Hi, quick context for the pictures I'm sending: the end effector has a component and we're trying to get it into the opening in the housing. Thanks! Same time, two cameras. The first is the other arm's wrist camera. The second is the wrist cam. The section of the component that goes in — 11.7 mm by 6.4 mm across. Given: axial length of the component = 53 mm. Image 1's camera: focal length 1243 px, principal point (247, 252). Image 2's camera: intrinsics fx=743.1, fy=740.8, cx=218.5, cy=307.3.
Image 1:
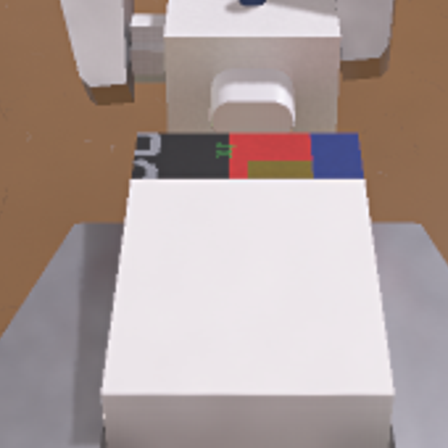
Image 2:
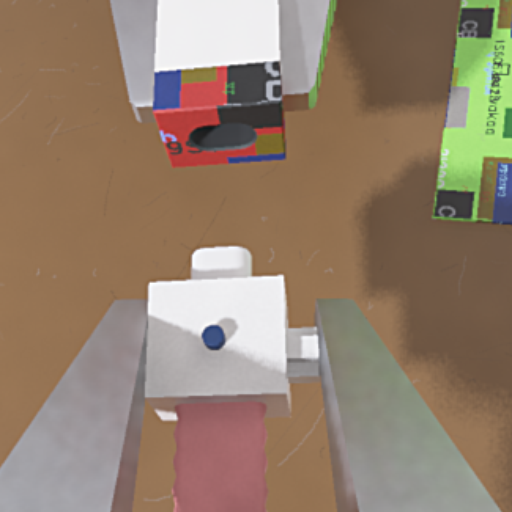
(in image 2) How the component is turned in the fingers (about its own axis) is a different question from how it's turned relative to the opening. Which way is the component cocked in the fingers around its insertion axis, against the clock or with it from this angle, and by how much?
Against the clock, 7°
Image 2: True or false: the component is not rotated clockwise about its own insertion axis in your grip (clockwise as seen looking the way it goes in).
True
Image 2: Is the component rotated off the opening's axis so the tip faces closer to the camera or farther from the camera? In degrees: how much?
0 degrees
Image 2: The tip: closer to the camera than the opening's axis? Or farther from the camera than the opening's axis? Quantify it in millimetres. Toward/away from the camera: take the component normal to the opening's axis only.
farther, 3.5 mm
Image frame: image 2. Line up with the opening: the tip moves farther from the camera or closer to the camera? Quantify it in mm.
closer, 3.5 mm
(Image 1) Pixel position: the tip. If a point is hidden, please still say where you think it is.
(252, 120)
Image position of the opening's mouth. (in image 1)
(247, 203)
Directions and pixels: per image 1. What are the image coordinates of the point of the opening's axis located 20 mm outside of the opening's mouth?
(247, 118)
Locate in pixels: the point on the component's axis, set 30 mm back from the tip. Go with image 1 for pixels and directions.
(252, 24)
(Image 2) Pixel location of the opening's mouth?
(222, 137)
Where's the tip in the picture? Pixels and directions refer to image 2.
(221, 254)
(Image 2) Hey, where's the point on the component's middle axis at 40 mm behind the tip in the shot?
(220, 457)
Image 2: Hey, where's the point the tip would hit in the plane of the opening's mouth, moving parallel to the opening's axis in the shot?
(221, 147)
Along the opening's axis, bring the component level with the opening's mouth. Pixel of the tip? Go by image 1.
(252, 227)
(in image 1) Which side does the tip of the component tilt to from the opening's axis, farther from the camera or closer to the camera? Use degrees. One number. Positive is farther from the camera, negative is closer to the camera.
0
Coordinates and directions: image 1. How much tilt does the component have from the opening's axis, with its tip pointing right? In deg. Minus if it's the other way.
0
